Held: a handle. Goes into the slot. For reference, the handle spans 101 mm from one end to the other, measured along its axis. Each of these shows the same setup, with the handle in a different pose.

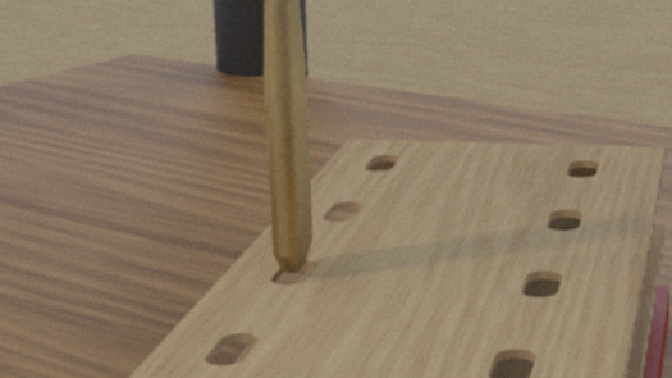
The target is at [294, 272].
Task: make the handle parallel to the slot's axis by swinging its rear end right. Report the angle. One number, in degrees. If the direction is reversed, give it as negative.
0
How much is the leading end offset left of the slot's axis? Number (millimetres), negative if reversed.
0.0
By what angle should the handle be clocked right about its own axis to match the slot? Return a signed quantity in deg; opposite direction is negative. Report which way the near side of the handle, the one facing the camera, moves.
0
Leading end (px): [293, 266]
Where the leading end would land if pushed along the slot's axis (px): [294, 272]

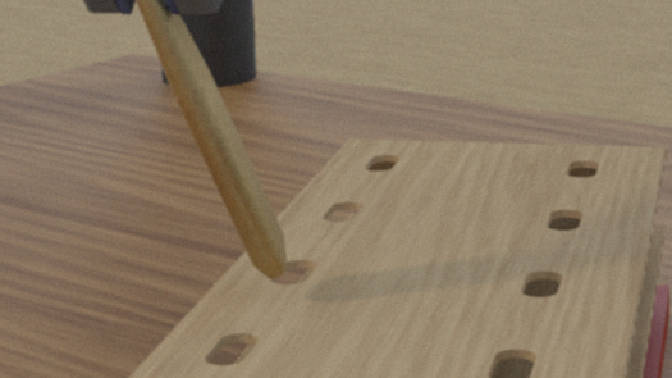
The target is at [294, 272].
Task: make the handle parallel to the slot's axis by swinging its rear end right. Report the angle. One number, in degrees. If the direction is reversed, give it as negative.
20
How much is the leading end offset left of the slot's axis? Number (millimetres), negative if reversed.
3.0
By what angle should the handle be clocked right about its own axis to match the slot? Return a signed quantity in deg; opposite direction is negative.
-11
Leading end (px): [277, 268]
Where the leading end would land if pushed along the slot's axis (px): [278, 297]

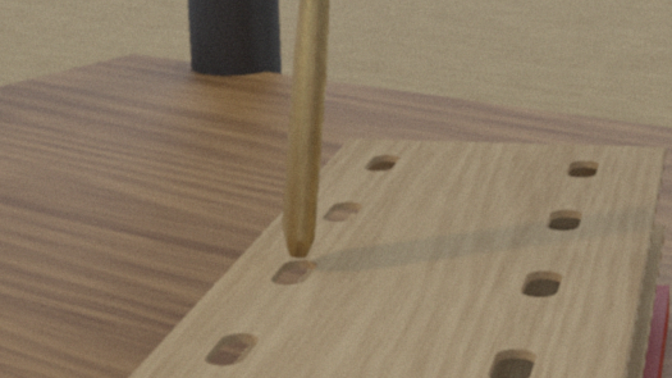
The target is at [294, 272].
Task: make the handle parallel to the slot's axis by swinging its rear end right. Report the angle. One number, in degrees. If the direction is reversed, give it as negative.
-6
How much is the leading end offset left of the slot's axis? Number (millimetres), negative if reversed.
-0.7
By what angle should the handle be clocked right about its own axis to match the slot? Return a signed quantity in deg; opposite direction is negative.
-21
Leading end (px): [296, 252]
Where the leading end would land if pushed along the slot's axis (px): [297, 268]

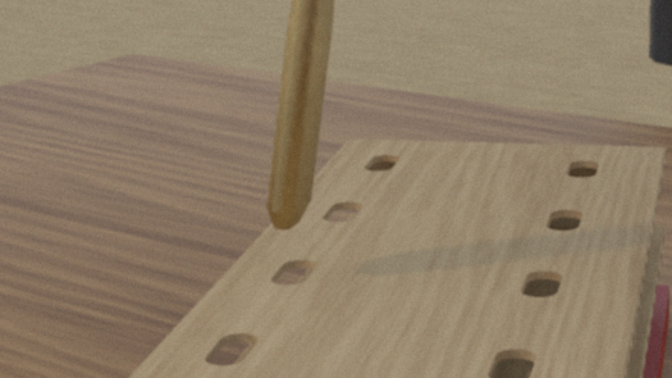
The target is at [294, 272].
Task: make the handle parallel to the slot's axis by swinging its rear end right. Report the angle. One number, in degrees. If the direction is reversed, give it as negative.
-9
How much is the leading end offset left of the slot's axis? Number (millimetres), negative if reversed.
1.0
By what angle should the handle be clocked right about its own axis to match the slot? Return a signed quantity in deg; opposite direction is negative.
6
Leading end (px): [286, 223]
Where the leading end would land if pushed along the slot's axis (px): [289, 278]

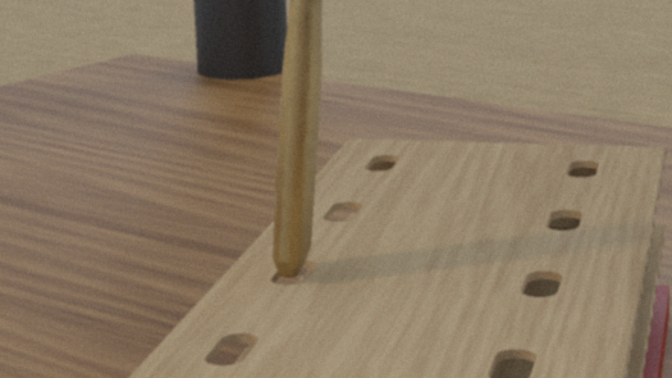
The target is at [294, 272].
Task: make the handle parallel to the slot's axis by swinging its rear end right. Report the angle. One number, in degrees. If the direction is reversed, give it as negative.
-6
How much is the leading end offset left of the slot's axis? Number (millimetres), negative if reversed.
0.6
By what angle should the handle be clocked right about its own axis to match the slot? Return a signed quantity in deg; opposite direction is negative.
-2
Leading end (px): [290, 271]
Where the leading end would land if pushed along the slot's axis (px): [291, 277]
